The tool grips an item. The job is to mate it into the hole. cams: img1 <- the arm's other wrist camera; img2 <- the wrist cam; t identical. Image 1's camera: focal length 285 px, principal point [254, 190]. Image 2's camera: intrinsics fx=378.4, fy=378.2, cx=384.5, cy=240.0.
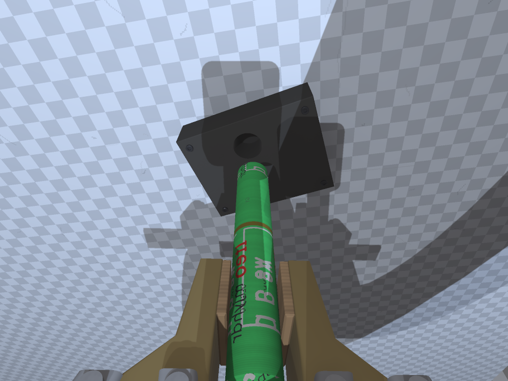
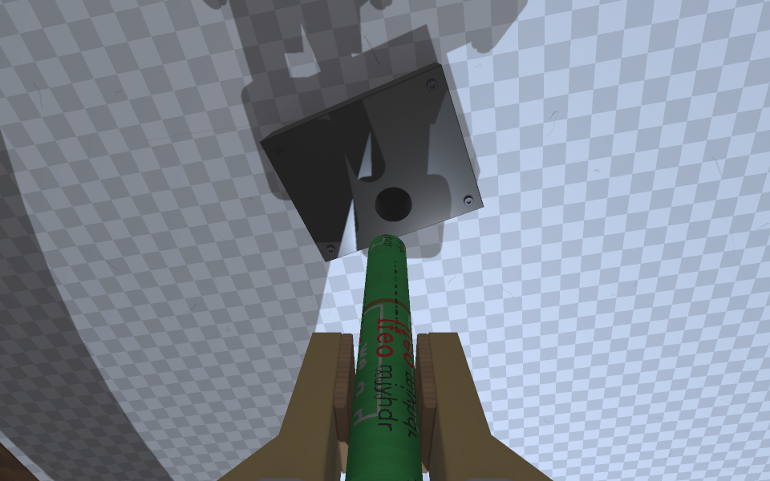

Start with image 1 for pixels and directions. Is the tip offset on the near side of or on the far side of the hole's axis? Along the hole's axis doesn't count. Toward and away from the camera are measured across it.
near side
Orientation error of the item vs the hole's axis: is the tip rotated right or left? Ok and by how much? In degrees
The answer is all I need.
0°
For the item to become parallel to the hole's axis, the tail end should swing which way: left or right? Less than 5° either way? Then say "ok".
ok
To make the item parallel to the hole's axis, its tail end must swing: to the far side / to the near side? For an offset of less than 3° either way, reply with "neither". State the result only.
neither
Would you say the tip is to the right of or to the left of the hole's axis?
right
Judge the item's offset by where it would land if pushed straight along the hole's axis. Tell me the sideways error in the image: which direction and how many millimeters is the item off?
Right, 2.7 mm
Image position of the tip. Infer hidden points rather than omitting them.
[252, 172]
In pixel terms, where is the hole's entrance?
[247, 146]
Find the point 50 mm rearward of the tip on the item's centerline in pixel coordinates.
[253, 263]
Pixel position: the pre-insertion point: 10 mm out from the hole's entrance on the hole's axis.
[247, 156]
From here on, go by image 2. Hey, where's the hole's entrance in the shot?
[393, 204]
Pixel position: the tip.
[387, 249]
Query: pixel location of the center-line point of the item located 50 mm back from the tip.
[385, 350]
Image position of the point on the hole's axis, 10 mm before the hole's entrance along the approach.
[393, 214]
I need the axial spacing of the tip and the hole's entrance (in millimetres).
30.8 mm
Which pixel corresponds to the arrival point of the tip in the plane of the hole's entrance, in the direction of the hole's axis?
[387, 214]
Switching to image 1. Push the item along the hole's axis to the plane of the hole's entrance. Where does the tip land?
[252, 139]
